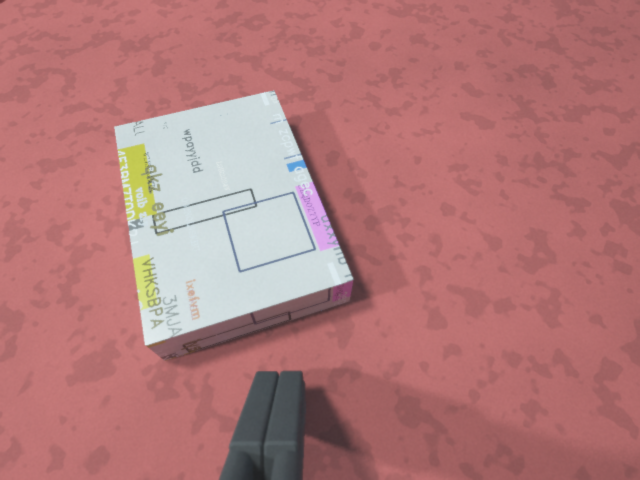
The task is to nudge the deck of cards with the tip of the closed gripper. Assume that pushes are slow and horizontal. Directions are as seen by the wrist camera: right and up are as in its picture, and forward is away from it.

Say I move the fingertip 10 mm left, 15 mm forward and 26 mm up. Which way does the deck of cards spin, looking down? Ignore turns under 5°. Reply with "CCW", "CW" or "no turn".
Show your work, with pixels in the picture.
The push goes from (279, 397) to (250, 296).
In the picture, it goes mostly up.
The center of mass is at (226, 209).
The push's line passes through the center of mass.
Pushing up, through the center of mass, slides it with almost no turn.
Answer: no turn
